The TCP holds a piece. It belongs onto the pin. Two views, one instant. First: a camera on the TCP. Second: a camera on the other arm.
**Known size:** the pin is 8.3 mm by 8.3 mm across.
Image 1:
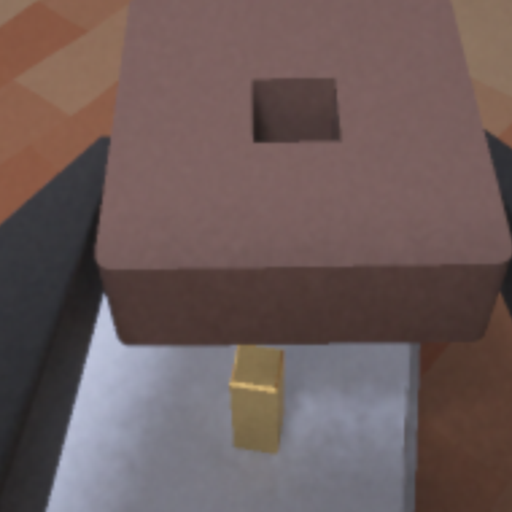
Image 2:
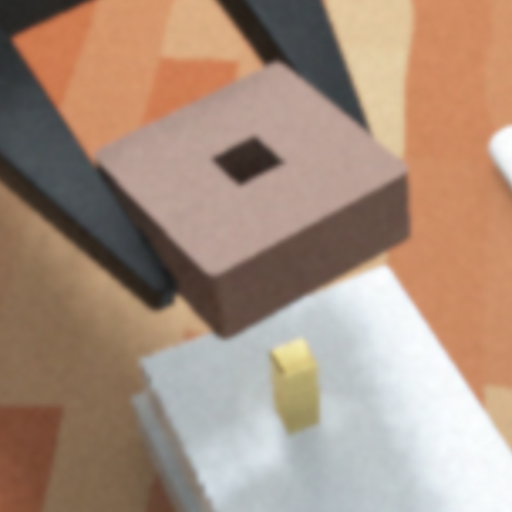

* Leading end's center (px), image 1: (293, 193)
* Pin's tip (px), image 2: (293, 356)
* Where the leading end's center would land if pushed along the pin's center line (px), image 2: (269, 366)

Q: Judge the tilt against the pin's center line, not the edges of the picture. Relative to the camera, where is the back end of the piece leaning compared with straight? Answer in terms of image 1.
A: Toward the camera

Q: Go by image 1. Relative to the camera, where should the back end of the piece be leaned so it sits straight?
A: Away from the camera
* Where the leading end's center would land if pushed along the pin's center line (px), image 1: (291, 369)
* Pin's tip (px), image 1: (257, 365)
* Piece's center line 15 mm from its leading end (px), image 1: (294, 122)

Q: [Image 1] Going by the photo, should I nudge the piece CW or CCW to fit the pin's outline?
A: Nudge it 10° CW.
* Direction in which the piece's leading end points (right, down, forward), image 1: [0.03, 0.70, 0.71]
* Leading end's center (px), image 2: (257, 226)
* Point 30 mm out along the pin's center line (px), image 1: (253, 259)
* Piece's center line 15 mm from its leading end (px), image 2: (248, 170)
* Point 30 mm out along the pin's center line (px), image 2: (287, 267)

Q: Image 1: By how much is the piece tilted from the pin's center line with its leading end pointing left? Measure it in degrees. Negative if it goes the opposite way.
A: 0
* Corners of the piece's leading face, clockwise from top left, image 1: (143, 79), (432, 74), (489, 343), (114, 348)
